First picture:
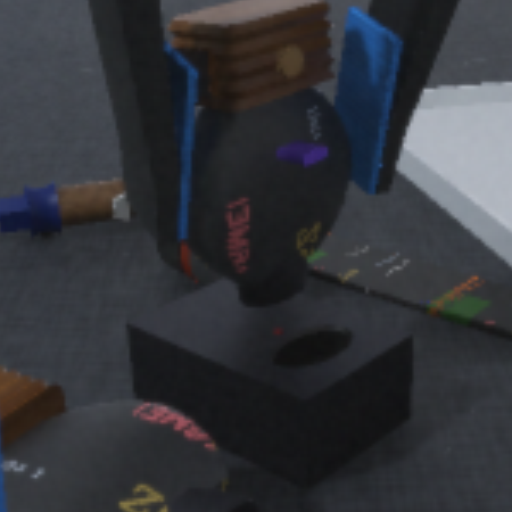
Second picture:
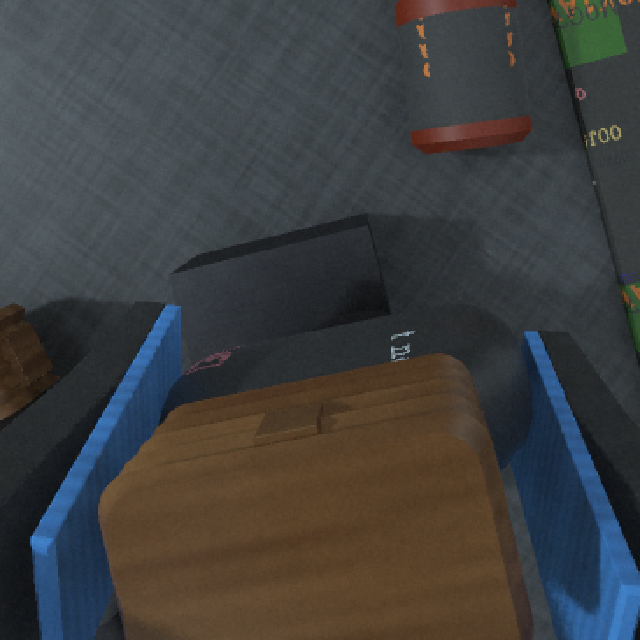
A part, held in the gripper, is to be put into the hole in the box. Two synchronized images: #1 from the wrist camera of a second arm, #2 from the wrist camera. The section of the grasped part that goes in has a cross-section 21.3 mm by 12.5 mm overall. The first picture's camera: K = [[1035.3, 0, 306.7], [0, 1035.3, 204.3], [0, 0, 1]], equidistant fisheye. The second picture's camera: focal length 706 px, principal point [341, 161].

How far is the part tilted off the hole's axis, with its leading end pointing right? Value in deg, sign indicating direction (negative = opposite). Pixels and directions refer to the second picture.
3
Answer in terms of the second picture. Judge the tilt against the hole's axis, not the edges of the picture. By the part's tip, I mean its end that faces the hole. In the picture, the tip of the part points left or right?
right
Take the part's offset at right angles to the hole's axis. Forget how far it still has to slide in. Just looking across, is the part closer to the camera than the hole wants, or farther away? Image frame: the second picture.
closer
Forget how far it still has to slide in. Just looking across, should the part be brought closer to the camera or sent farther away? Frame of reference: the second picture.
farther away
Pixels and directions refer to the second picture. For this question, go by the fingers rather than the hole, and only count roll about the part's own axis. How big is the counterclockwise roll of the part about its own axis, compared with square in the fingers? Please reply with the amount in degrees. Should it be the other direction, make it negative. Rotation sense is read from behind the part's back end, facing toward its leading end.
17
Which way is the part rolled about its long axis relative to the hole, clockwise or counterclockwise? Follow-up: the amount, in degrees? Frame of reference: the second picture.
1° clockwise
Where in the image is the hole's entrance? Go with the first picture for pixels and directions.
[311, 345]
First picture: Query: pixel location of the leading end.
[274, 290]
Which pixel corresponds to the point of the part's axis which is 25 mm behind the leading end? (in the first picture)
[266, 195]
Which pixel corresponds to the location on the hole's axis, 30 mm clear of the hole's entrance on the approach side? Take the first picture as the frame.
[309, 221]
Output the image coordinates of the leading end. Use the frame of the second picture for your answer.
[356, 345]
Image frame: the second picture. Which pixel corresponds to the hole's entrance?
[324, 468]
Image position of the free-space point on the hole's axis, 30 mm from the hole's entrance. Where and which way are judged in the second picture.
[313, 565]
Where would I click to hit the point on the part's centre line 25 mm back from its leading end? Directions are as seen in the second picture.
[346, 393]
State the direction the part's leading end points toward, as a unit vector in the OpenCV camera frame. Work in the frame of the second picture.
[0.08, -0.02, 1.00]
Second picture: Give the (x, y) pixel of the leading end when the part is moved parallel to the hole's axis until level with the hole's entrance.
[356, 340]
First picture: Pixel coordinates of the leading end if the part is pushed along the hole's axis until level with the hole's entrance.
[275, 302]
